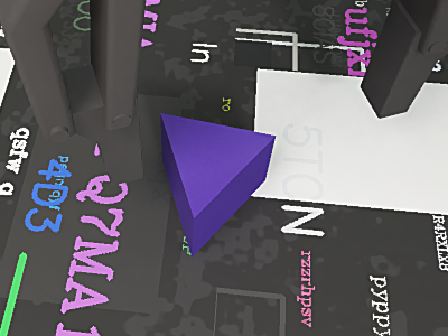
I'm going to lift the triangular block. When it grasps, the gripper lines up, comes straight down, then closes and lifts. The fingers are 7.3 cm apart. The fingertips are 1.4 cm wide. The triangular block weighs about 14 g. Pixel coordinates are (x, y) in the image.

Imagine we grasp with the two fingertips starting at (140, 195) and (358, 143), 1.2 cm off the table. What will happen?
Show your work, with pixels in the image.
Way in: clear.
The fingers overlap it by 1.4 cm from their tips.
Width at the pads: 3.1 cm
Once gripped, the pads press on it head-on.
Weight: about 14 g
Center of mass: (208, 176), 0.5 cm horizontally from the middle of where it's gripped
The pads can hold that.
Answer: It's held firmly, and lifts cleanly.
